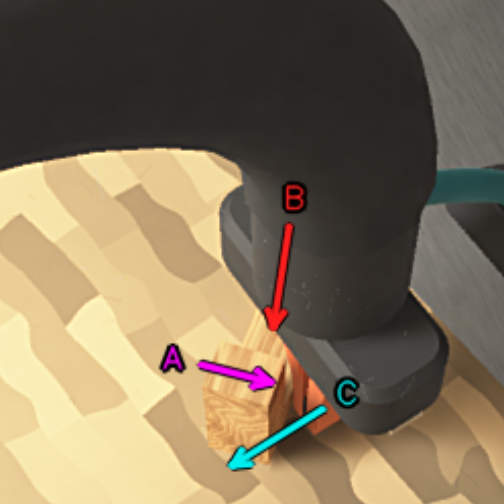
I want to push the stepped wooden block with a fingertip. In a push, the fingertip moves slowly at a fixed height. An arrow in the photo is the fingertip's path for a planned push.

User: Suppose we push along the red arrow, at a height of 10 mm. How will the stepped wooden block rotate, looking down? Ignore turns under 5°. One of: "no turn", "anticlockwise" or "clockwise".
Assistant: no turn
